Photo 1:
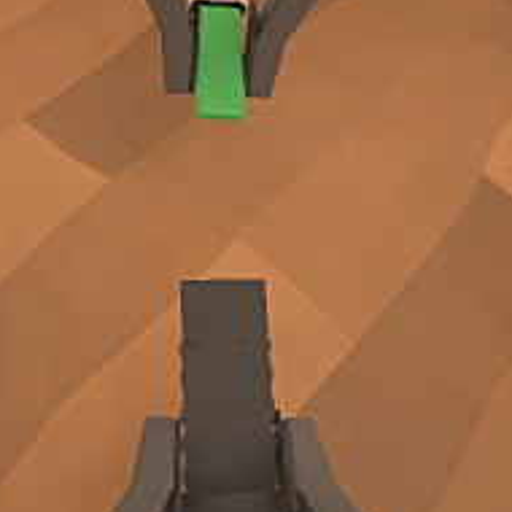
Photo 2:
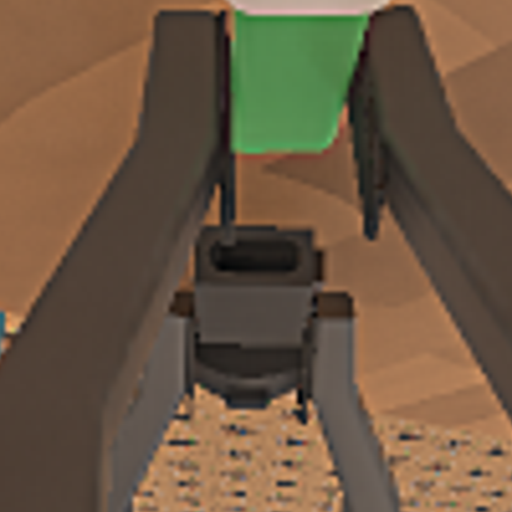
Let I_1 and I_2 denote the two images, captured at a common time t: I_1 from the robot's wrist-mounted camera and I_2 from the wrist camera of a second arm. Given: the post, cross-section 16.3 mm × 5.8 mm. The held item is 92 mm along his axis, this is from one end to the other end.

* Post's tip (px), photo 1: [220, 117]
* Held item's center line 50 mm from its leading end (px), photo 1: [228, 468]
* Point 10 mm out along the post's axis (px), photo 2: [274, 161]
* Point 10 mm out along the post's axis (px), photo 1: [221, 144]
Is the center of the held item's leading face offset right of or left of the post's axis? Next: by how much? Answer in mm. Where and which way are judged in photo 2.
Left, 0.3 mm
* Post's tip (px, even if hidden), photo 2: [279, 137]
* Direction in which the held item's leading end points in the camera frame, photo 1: [-0.02, -0.94, 0.33]
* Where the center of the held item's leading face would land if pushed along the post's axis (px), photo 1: [219, 114]
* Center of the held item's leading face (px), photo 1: [221, 286]
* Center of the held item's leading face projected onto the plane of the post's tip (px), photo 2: [275, 147]
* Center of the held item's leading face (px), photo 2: [254, 255]
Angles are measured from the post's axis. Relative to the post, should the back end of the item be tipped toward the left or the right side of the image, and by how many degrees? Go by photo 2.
Toward the left side, 2 degrees
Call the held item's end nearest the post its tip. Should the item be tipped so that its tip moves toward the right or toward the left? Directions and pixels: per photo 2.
Its tip should move toward the right.
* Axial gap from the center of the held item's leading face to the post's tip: 56.7 mm
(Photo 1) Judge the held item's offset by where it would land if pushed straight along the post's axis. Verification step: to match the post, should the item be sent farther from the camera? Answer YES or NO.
YES
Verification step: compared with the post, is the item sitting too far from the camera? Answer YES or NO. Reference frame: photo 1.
NO
